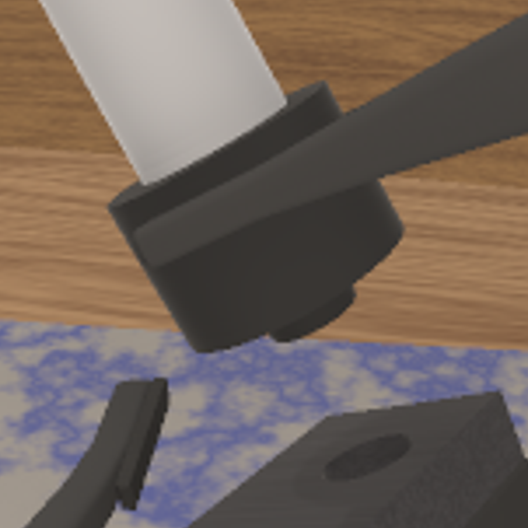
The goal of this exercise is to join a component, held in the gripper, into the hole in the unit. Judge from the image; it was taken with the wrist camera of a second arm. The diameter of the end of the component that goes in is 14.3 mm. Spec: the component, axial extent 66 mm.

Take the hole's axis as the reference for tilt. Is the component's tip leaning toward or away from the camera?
It's leaning away from the camera.

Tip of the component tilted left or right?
Right

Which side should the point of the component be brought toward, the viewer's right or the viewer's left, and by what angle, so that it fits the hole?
The viewer's left, 8°

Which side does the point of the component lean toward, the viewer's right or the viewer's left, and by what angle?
The viewer's right, 8°
